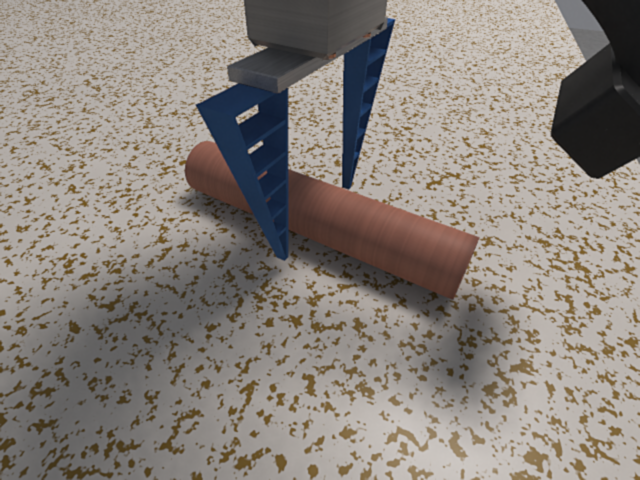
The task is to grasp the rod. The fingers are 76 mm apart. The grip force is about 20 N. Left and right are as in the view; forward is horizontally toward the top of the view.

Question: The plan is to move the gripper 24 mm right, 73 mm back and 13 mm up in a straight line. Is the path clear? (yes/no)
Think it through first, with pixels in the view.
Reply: Path of the gripper's tip: [317, 218] to [368, 298]
Height above the table: 8 mm to 22 mm
After 37 mm, a finger hits the rod at [363, 207].
Answer: no
